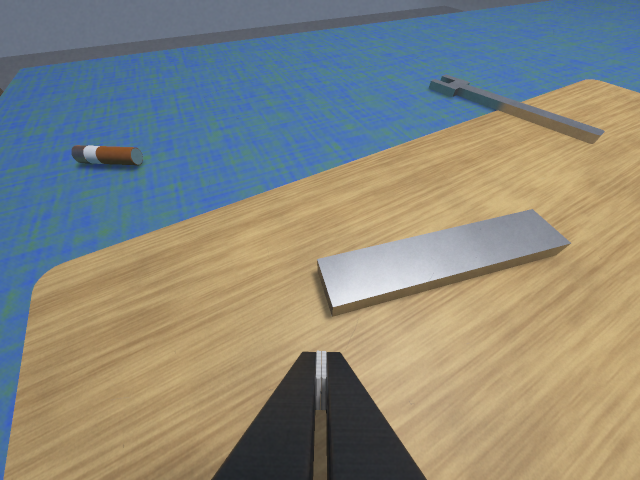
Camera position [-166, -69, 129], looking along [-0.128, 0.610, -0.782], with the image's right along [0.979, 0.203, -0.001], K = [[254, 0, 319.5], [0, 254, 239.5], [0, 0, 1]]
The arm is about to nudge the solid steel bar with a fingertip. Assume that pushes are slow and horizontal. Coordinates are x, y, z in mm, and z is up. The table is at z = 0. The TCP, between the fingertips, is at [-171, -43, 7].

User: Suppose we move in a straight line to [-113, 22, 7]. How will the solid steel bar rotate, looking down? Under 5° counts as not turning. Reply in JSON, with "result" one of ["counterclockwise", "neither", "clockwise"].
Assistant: {"result": "clockwise"}
